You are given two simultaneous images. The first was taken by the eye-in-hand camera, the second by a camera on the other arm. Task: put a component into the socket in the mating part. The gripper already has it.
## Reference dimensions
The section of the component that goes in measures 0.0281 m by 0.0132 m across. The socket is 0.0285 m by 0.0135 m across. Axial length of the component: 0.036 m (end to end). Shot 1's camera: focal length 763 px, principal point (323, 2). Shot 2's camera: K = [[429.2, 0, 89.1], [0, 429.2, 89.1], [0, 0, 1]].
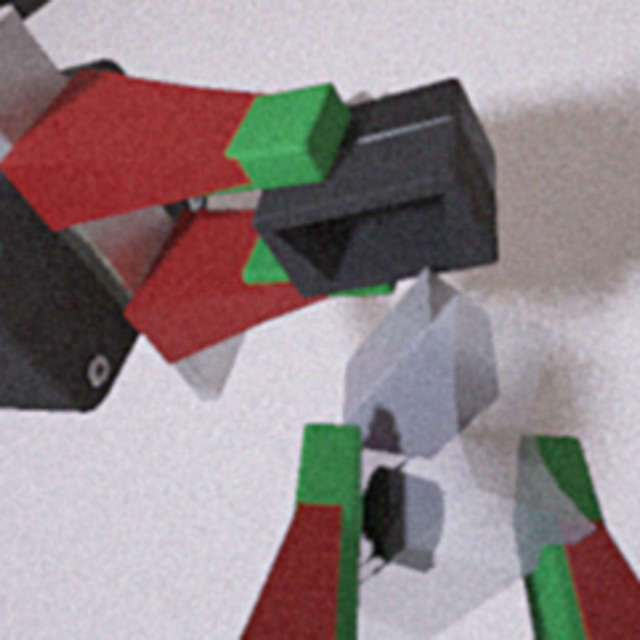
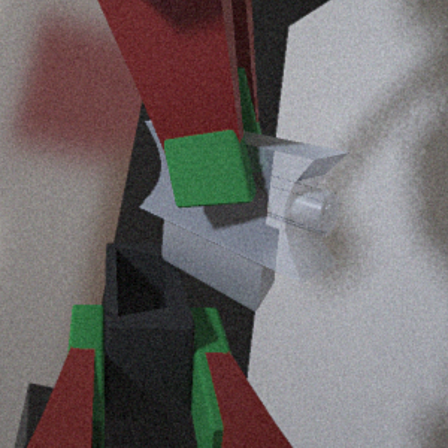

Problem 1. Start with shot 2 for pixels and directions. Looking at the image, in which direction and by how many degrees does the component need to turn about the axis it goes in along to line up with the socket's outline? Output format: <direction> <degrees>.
clockwise 39
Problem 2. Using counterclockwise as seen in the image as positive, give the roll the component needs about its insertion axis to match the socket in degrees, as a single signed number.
-39
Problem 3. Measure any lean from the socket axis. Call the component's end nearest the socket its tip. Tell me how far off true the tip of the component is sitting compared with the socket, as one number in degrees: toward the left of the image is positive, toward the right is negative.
2°
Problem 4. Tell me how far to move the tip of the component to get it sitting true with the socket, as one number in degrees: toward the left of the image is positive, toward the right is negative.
-2°
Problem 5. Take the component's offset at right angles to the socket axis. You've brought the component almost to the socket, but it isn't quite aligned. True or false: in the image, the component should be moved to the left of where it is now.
True
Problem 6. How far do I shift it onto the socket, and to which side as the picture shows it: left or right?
19 mm to the left
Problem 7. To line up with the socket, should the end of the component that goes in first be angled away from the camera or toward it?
away
